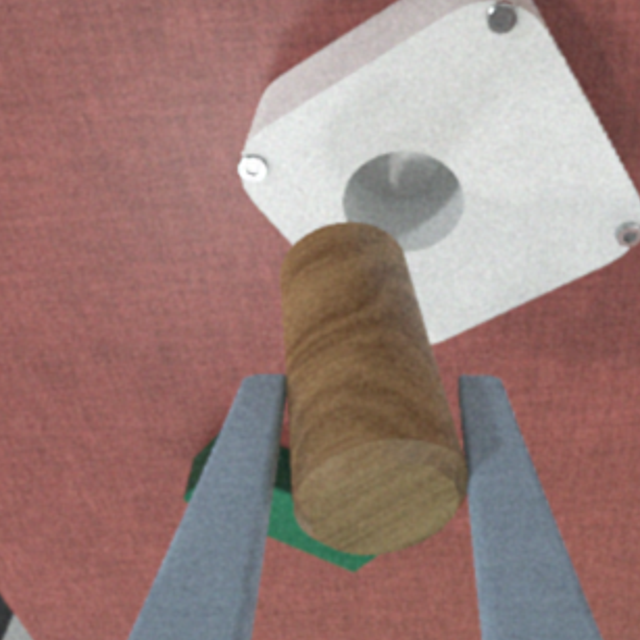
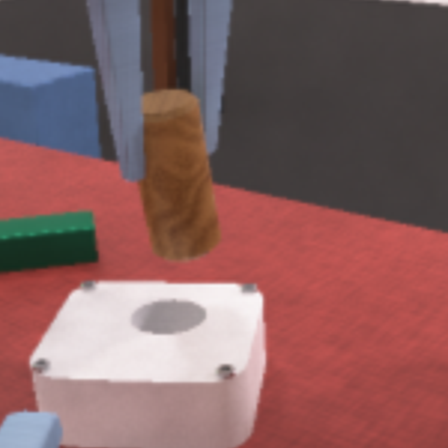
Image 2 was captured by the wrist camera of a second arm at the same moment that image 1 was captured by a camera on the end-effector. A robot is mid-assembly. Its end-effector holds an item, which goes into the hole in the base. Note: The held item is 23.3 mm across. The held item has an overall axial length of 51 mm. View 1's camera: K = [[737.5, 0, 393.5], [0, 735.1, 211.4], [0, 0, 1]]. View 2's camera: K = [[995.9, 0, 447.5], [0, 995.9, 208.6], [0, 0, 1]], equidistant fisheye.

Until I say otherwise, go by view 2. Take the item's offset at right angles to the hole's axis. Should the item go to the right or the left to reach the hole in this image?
The left

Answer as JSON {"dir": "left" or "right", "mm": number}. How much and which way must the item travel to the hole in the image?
{"dir": "left", "mm": 8.1}

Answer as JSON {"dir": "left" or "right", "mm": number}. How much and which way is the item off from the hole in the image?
{"dir": "right", "mm": 8.1}

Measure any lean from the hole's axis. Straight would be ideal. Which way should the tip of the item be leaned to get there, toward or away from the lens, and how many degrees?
Toward the lens, 6°

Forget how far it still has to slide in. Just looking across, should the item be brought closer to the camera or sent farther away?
closer

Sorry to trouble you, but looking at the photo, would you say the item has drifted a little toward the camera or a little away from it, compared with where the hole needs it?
away

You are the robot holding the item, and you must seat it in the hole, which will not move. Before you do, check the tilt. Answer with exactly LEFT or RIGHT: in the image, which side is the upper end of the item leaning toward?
LEFT

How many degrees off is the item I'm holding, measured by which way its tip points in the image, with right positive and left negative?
7°

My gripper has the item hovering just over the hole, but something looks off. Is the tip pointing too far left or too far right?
Too far right.
